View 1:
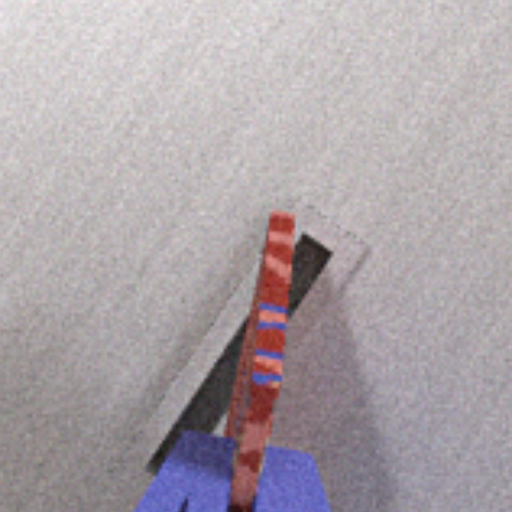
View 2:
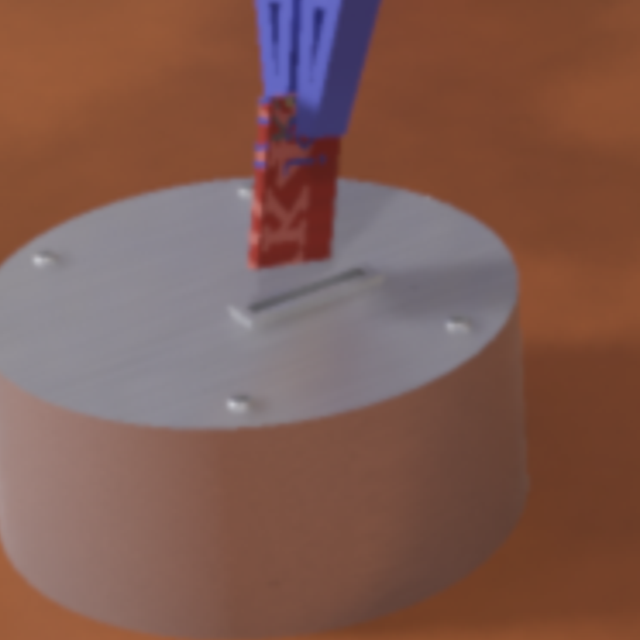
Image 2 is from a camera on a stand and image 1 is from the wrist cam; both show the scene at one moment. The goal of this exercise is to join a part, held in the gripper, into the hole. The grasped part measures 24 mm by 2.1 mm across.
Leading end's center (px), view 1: (256, 337)
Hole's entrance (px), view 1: (239, 360)
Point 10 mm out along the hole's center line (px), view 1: (233, 374)
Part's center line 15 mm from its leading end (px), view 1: (247, 419)
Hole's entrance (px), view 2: (306, 289)
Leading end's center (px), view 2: (289, 264)
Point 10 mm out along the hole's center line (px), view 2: (303, 242)
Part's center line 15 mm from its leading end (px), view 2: (296, 184)
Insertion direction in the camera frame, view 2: [0.05, 0.92, 0.39]
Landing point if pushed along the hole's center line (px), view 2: (292, 295)
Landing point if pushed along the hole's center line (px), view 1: (259, 330)

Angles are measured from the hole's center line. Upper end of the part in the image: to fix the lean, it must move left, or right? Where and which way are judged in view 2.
left

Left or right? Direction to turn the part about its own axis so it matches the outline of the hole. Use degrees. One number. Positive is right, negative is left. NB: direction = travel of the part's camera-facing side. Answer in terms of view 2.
-22

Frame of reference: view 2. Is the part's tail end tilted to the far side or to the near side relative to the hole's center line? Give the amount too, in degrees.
18° to the far side

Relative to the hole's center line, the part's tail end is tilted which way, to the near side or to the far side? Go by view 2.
Far side

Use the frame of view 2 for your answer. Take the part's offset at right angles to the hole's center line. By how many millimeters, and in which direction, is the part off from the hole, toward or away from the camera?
1.6 mm toward the camera
